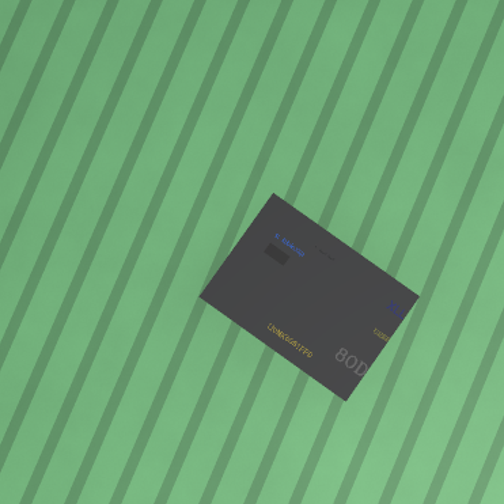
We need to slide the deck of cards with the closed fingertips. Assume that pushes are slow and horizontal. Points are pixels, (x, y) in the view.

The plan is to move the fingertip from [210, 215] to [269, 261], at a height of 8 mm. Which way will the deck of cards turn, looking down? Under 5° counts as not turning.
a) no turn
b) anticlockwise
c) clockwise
a

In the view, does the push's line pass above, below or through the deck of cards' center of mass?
Through it

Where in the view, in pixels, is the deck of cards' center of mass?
[310, 295]

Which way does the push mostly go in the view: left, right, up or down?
right
